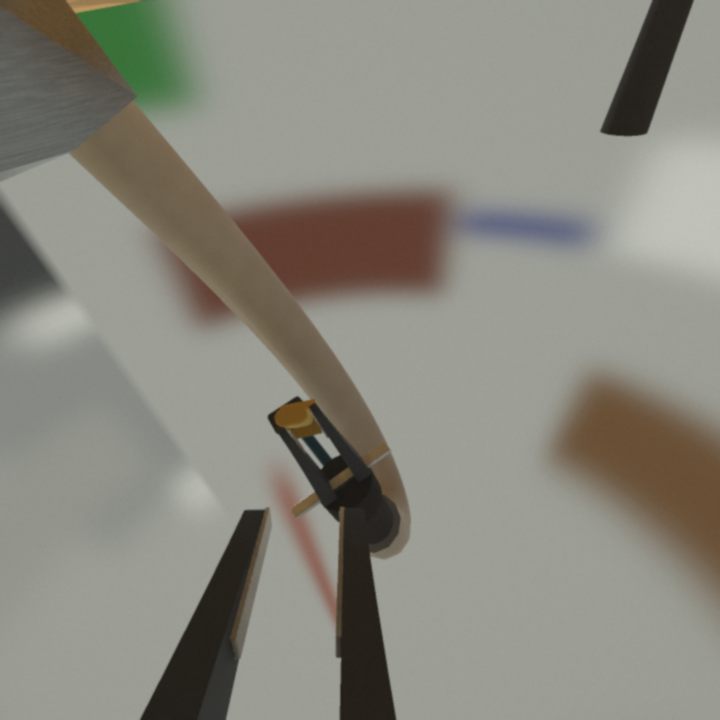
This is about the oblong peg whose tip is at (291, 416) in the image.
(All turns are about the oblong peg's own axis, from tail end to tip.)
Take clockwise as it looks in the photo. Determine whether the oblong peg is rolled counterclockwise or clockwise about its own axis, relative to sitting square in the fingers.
Clockwise

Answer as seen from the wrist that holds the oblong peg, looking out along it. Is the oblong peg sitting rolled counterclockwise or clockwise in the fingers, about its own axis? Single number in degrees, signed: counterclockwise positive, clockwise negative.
22

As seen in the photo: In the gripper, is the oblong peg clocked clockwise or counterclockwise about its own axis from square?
Clockwise

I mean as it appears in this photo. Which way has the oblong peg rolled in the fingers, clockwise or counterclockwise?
Clockwise
